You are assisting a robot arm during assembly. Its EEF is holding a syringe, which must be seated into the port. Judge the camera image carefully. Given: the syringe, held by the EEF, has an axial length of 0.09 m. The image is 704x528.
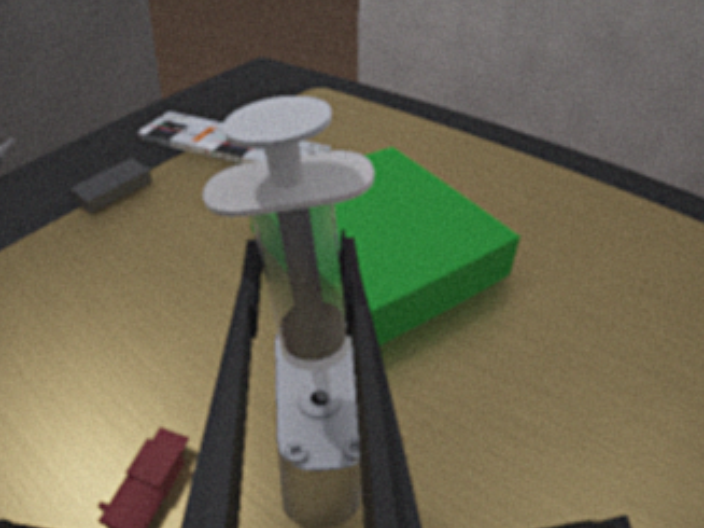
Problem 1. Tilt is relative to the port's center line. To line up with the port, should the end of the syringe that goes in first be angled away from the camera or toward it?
away
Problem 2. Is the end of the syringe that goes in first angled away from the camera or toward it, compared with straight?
toward
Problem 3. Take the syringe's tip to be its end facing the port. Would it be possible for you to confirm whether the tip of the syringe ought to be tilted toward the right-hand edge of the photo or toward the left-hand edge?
It ought to be tilted toward the left-hand edge.
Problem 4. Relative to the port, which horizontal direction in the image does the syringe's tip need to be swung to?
Left
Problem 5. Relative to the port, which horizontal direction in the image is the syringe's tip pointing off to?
Right
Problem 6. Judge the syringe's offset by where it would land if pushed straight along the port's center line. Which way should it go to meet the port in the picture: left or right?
Left
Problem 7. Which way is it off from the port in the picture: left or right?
Right
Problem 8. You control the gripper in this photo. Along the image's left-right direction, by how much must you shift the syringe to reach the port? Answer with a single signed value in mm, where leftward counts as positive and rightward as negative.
+1.3 mm
